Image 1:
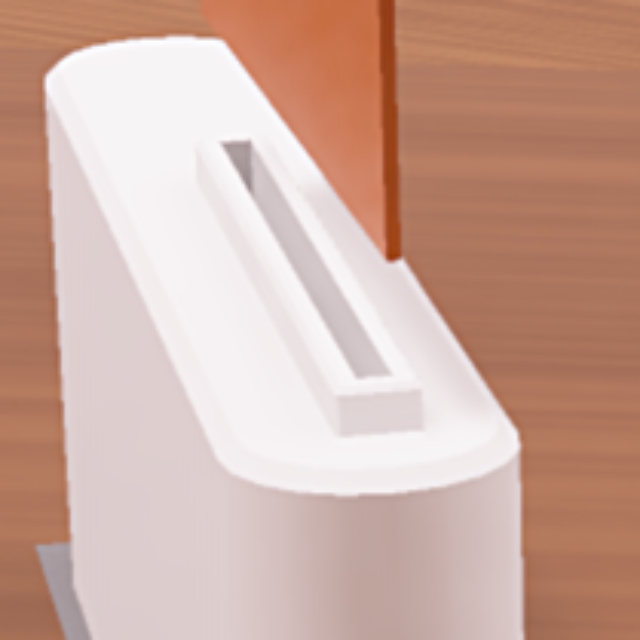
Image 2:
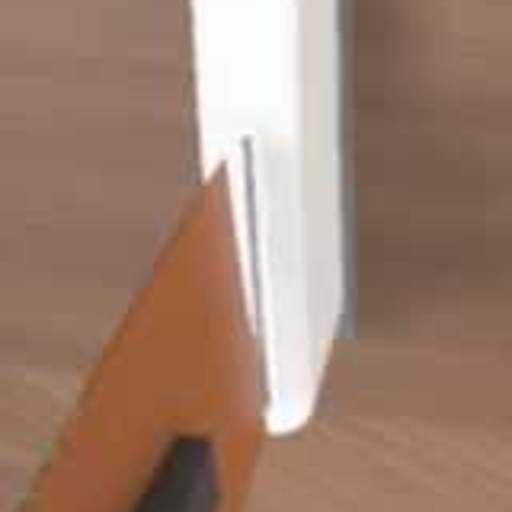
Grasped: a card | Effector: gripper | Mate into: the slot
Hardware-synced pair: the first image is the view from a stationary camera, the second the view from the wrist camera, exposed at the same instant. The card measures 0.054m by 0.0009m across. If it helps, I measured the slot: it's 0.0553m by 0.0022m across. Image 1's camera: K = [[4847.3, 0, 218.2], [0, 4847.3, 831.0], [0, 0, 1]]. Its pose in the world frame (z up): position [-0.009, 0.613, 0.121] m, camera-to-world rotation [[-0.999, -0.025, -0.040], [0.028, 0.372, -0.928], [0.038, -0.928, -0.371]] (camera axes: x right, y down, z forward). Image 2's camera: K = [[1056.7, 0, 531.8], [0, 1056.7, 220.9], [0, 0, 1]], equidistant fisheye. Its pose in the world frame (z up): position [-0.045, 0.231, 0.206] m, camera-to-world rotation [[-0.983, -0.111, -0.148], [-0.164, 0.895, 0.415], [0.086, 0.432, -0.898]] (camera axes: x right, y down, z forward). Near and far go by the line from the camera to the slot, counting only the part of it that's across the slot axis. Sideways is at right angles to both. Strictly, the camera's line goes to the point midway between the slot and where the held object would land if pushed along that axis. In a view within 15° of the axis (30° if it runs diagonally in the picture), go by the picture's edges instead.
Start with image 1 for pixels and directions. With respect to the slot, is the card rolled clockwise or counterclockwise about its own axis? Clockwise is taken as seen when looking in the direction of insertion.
Counterclockwise
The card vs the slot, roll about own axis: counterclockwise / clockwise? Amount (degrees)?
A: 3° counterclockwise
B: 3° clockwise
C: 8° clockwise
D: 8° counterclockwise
A
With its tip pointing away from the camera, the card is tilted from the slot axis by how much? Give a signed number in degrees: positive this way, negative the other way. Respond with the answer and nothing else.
2
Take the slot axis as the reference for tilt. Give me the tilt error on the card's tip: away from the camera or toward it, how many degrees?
Away from the camera, 2°
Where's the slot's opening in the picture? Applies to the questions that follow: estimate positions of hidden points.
(298, 248)
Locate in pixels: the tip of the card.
(293, 129)
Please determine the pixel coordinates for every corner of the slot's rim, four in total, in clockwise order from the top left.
(218, 141), (251, 139), (394, 375), (355, 378)
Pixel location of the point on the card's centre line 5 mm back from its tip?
(290, 49)
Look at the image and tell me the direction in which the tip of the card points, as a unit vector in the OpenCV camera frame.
[0.04, 0.91, 0.42]
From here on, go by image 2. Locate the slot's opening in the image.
(256, 281)
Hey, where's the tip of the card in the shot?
(246, 300)
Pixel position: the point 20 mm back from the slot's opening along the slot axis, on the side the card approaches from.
(228, 341)
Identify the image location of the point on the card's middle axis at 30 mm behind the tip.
(200, 409)
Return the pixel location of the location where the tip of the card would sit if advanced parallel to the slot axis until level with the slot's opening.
(255, 279)
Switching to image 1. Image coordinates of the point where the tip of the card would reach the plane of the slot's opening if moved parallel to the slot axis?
(297, 247)
